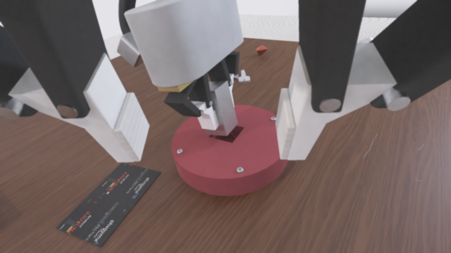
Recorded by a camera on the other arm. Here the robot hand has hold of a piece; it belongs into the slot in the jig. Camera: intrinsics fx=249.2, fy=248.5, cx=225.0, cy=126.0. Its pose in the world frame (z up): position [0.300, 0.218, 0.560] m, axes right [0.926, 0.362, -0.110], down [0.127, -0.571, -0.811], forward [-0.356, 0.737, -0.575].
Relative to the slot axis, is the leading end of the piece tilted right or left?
right
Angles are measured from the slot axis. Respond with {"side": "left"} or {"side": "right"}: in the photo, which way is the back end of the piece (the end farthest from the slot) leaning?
{"side": "left"}
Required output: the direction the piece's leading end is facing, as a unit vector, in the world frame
[0.17, -0.08, -0.98]
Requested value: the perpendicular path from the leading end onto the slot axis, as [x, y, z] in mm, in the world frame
[3.5, 2.2, 0.0]
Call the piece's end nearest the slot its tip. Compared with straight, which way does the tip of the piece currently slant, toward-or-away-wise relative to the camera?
Toward the camera
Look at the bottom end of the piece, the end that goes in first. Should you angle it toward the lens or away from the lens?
away
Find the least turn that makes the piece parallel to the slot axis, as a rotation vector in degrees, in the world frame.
[4, 10, 0]
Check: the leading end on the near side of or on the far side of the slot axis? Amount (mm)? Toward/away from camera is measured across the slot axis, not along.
0.4 mm to the near side
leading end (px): [222, 129]
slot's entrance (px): [226, 132]
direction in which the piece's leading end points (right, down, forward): [0.23, 0.86, 0.45]
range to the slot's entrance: 27.0 cm
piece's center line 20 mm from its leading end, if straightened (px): [220, 113]
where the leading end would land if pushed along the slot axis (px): [223, 132]
